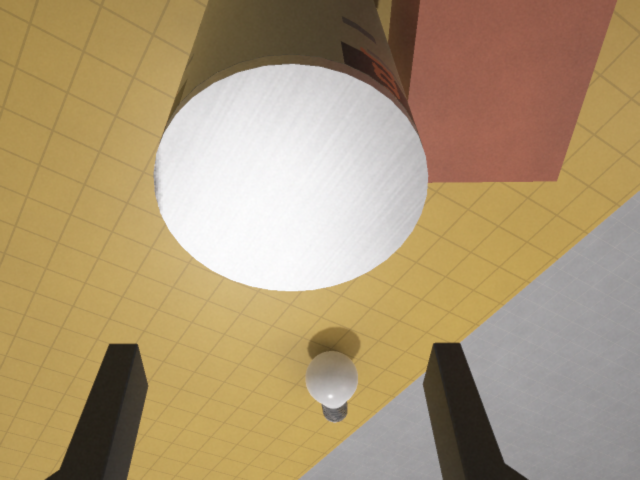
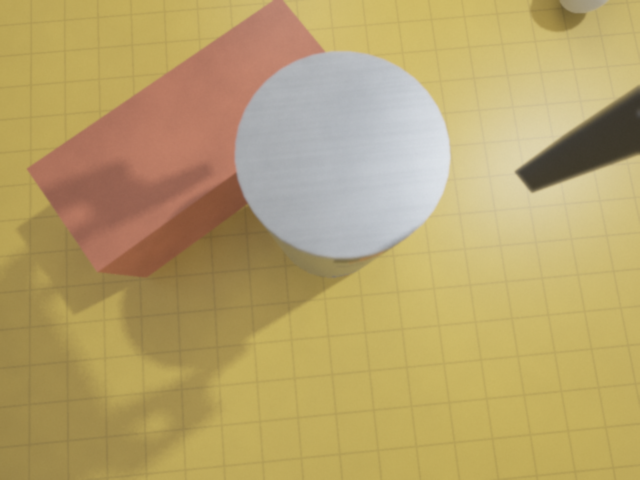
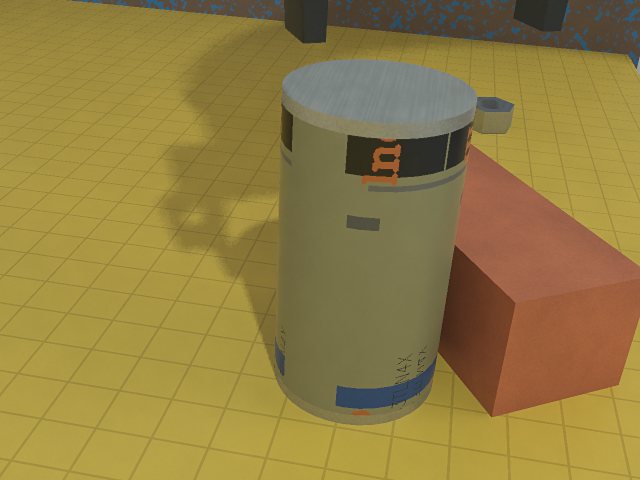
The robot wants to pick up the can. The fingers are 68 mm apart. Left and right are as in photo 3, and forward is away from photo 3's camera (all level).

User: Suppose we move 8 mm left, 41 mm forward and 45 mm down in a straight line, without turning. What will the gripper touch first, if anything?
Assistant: The can
